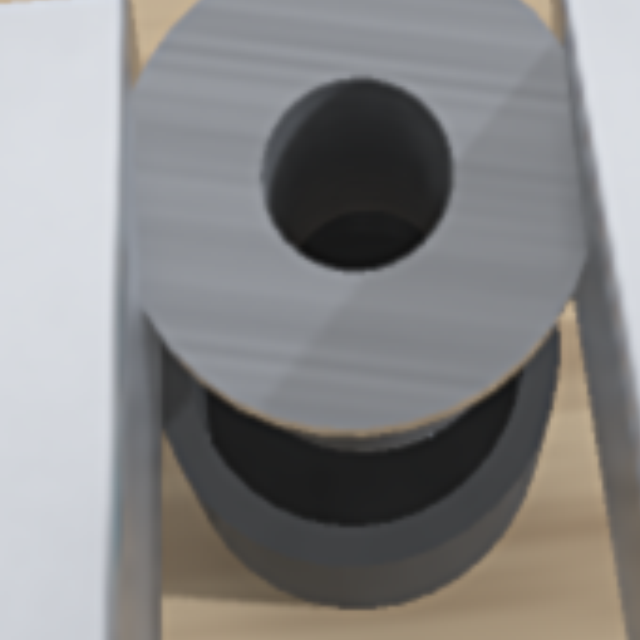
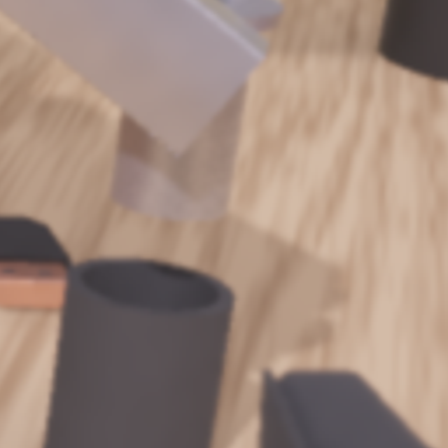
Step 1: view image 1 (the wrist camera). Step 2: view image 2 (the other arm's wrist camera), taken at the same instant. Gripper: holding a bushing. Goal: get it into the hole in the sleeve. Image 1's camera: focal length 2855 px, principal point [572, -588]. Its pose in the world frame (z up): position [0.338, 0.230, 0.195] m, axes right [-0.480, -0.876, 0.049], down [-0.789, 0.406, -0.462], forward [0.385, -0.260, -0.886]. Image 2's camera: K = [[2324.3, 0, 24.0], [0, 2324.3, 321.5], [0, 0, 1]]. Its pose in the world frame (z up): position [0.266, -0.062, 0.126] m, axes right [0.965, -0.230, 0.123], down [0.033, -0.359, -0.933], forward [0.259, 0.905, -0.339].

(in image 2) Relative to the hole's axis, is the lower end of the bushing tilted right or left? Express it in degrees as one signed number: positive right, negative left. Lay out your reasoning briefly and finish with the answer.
Lower end at [168, 201]
10 mm back along its center line: [179, 129]
If it were straight, that would be at [179, 129]
The difference has a component of 0.0 px left
At about 7.6 px/mm, that's 0.0 / 7.6 = 0.0 mm
Its back end leans asin(0.0 / 10) = 0° that way
Final answer: 0
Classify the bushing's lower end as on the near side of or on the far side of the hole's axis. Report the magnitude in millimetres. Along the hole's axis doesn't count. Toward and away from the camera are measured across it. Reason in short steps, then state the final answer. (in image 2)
Lower end at [168, 201], hole at [150, 285]
Gap along the axis ≈ 12.3 mm
Pushed straight in, it lands at [155, 288]
Its miss has a component of 1.9 px to the near side
Scale that way ≈ 2.35 px/mm
Offset = 1.9 / 2.35 = 0.8 mm
Final answer: 0.8 mm to the near side
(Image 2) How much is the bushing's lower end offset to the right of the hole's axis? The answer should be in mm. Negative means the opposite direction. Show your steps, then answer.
Lower end at [168, 201], hole at [150, 285]
Gap along the axis ≈ 12.3 mm
Pushed straight in, it lands at [155, 288]
Its miss has a component of 5.3 px right
Scale that way ≈ 7.4 px/mm
Offset = 5.3 / 7.4 = 0.7 mm
Final answer: +0.7
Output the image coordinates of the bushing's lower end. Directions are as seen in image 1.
[366, 292]
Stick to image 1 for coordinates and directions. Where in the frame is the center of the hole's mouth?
[357, 348]
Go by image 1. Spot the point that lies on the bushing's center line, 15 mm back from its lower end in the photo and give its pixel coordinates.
[362, 233]
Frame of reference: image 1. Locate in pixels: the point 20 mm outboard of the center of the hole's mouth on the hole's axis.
[350, 280]
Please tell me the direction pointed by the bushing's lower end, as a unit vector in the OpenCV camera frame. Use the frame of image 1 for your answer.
[-0.05, 0.46, 0.89]
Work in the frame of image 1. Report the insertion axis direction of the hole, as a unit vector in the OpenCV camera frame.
[-0.05, 0.46, 0.89]
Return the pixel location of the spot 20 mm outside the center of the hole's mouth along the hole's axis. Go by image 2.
[172, 144]
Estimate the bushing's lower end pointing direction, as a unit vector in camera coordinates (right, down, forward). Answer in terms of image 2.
[-0.12, 0.93, 0.34]
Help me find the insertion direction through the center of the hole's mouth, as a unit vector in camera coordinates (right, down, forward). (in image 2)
[-0.12, 0.93, 0.34]
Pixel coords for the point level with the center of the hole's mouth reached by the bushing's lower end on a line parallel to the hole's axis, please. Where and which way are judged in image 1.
[369, 333]
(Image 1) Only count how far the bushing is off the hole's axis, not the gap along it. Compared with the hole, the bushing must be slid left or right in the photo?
Left
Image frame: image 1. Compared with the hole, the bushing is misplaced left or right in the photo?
Right
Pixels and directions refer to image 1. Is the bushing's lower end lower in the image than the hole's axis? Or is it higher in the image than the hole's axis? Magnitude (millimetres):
0.8 mm higher
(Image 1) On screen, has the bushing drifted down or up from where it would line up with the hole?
Up
